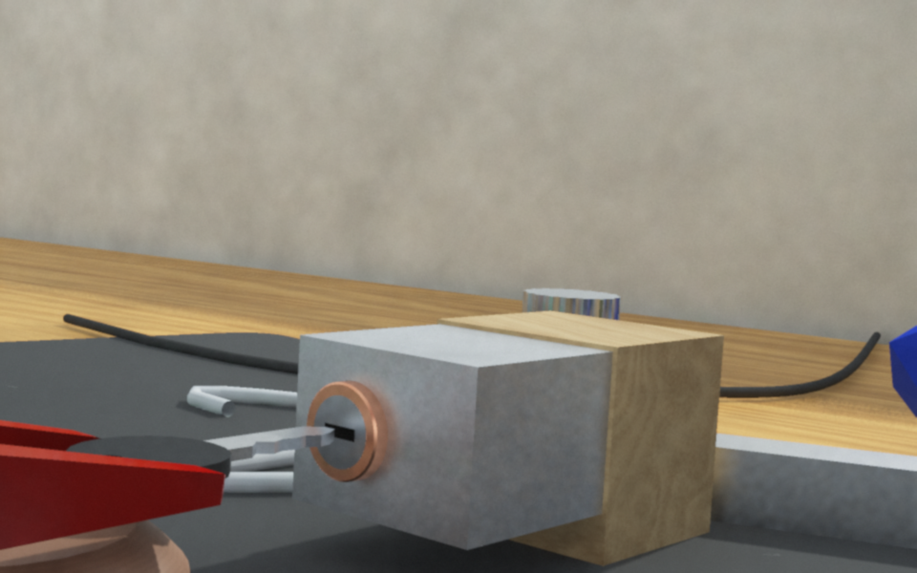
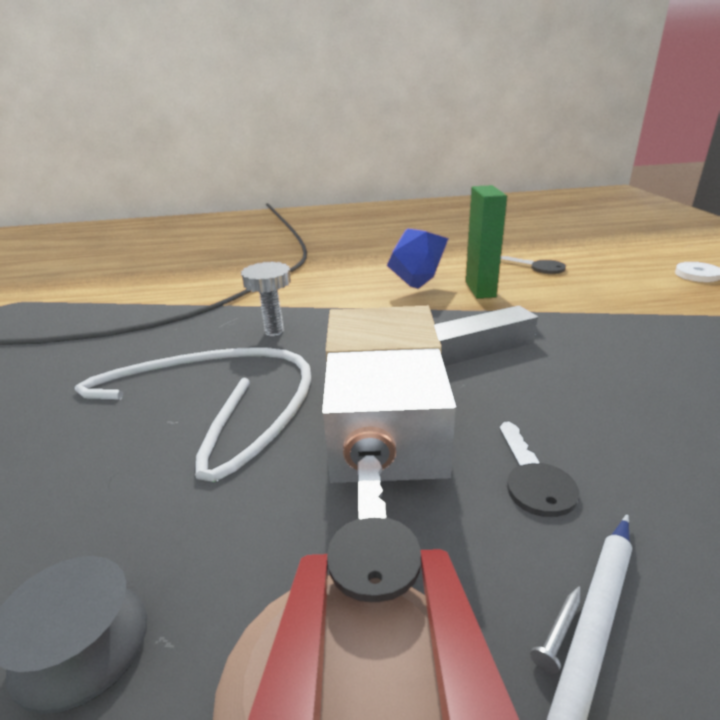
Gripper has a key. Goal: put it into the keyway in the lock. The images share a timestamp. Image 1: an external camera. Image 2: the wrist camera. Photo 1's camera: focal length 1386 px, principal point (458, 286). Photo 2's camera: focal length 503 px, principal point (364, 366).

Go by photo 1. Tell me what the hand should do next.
It's lined up and straight, so slide it straight in.
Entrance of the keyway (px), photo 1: (339, 432)
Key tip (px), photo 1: (329, 433)
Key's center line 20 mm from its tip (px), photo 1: (246, 446)
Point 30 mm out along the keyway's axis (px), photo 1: (212, 451)
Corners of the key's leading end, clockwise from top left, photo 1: (325, 427), (334, 429), (334, 440), (325, 438)
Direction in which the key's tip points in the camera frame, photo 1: [0.65, -0.03, 0.76]
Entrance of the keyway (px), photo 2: (369, 453)
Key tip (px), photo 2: (369, 458)
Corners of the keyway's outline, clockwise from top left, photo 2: (358, 451), (381, 450), (381, 455), (358, 456)
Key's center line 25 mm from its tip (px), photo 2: (372, 513)
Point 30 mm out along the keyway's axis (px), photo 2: (372, 519)
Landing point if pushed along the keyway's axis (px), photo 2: (369, 453)
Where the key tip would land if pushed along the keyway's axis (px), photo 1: (339, 432)
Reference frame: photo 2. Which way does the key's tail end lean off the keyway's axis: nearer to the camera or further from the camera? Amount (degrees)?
0.0°
